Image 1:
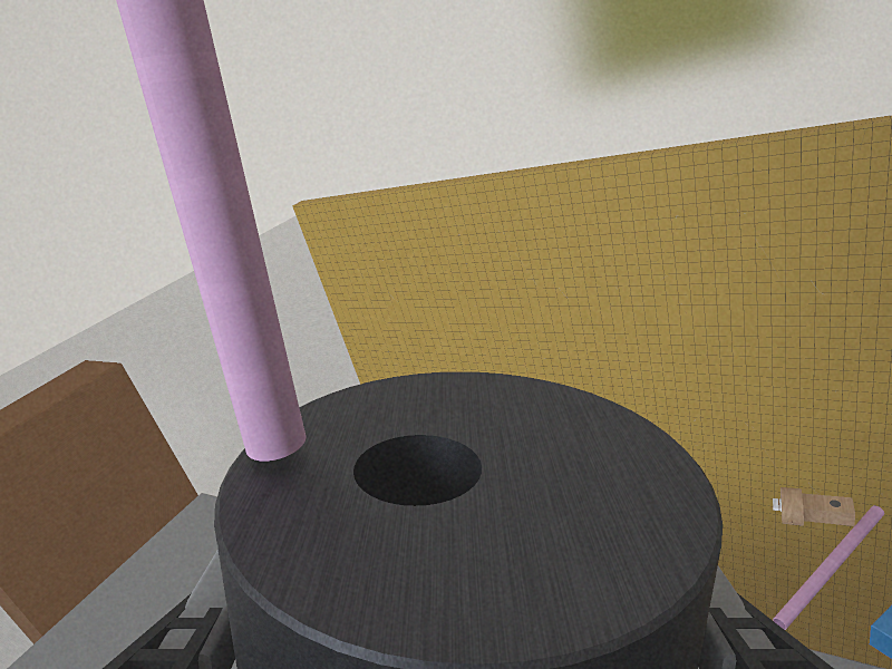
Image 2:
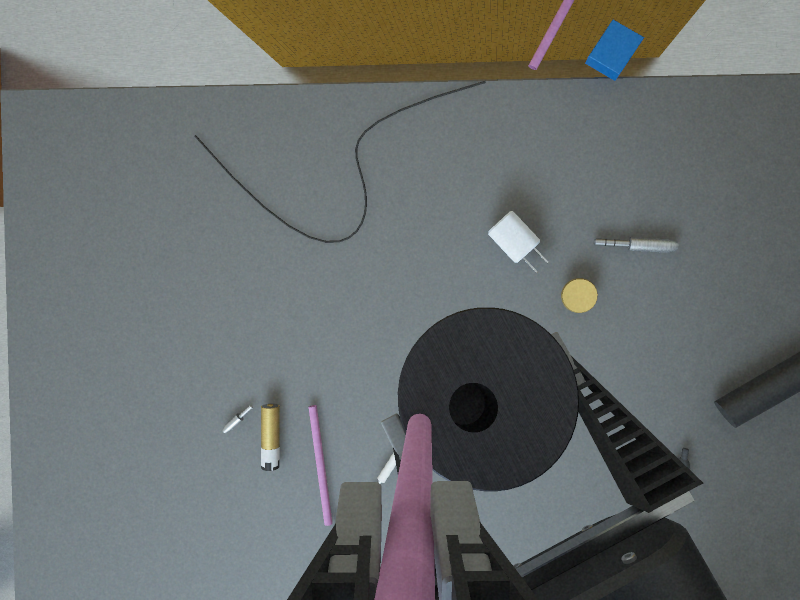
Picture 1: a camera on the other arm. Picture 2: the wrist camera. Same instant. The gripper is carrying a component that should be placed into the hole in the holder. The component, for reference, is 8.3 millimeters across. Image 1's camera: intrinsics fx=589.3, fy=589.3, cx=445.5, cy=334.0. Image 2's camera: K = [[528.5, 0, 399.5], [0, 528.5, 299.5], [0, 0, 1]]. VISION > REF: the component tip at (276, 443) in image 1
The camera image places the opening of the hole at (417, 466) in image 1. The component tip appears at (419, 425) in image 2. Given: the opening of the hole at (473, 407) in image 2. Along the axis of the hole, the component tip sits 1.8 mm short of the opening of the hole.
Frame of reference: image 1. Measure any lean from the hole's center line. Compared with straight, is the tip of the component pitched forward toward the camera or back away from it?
The tip is pitched back away from the camera.

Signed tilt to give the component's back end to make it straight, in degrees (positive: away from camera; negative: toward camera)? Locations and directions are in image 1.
+3°

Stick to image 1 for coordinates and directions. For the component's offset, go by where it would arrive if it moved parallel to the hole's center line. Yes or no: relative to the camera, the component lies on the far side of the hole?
Yes
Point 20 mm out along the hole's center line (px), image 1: (415, 328)
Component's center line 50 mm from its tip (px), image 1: (174, 51)
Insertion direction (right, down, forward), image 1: [0.00, 0.94, 0.34]
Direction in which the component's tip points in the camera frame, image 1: [0.10, 0.91, 0.41]
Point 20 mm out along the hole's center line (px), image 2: (482, 411)
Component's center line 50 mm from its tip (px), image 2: (416, 466)
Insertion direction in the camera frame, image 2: [0.00, 0.14, 0.99]
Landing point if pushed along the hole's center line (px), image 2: (419, 425)
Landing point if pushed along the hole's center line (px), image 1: (277, 454)

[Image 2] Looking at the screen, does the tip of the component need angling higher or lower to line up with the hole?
Lower

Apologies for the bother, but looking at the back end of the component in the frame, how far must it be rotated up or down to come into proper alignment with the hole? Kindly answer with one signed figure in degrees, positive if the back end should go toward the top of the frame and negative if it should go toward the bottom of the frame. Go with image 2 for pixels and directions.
+7°
